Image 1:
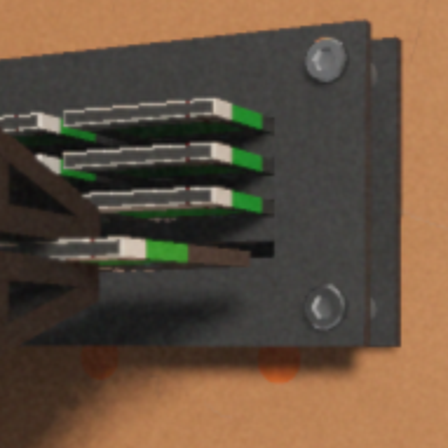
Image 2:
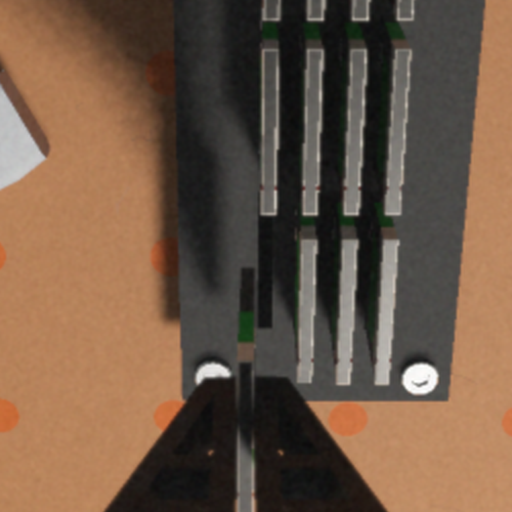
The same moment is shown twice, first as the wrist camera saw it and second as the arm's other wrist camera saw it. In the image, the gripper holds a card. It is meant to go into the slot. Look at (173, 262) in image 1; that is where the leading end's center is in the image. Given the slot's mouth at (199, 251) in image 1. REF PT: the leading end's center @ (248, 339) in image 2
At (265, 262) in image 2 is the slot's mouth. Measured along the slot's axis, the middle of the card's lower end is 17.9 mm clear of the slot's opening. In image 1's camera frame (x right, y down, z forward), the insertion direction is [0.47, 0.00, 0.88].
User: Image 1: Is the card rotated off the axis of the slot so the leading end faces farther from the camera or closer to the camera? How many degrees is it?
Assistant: 2° closer
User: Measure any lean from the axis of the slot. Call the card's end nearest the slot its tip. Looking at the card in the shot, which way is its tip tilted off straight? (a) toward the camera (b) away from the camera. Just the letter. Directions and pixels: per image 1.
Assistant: a
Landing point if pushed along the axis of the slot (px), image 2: (247, 290)
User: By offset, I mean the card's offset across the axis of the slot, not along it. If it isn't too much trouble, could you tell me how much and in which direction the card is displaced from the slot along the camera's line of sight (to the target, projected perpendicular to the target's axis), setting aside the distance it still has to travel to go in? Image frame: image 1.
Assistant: 5.4 mm toward the camera
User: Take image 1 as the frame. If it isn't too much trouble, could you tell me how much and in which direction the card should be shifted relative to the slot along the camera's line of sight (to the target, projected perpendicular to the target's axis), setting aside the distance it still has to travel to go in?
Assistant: 5.4 mm away from the camera
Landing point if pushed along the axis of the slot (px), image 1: (230, 269)
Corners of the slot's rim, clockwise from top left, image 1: (128, 245), (274, 239), (274, 257), (128, 261)
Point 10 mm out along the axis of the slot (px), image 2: (266, 287)
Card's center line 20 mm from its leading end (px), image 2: (246, 400)
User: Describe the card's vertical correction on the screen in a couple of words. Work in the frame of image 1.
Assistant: Move it up
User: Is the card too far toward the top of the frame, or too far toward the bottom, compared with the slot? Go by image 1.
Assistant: Too far toward the bottom
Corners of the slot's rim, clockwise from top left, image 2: (258, 191), (274, 191), (272, 328), (257, 328)
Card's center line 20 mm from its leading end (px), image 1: (92, 255)
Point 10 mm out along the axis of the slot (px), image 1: (167, 246)
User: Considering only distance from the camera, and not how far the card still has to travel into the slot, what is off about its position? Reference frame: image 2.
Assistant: It is too far from the camera
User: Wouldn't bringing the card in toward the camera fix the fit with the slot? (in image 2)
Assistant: Yes
